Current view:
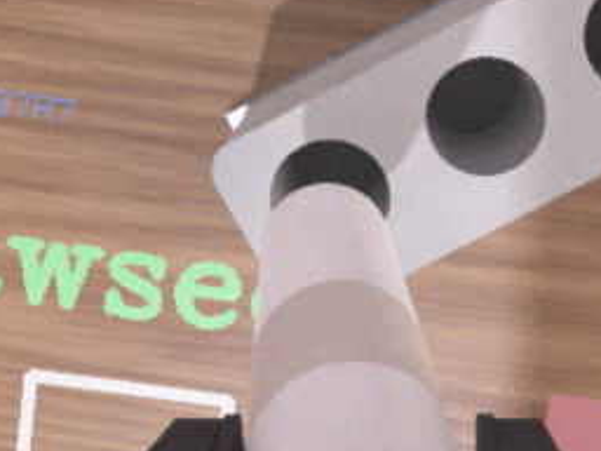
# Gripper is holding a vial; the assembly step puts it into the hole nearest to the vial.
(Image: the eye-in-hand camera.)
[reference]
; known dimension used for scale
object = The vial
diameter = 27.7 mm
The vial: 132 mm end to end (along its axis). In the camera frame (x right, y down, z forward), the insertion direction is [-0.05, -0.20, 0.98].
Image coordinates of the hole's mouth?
(330, 198)
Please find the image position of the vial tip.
(325, 244)
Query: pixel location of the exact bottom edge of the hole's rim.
(331, 256)
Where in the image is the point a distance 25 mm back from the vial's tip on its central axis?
(330, 280)
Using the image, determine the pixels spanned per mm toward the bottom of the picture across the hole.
3.8
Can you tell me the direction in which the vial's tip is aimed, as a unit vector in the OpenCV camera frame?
[-0.13, -0.21, 0.97]
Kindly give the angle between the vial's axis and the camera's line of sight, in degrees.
16.7
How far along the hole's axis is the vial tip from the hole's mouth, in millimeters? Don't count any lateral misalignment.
Hard to tell when looking along the axis: roughly 35 to 64 mm. A side view would settle it.
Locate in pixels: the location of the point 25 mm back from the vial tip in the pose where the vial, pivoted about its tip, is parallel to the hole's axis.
(319, 280)
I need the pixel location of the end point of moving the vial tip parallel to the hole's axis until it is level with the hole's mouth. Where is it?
(333, 198)
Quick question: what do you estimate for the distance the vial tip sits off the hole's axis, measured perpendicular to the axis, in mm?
0.8
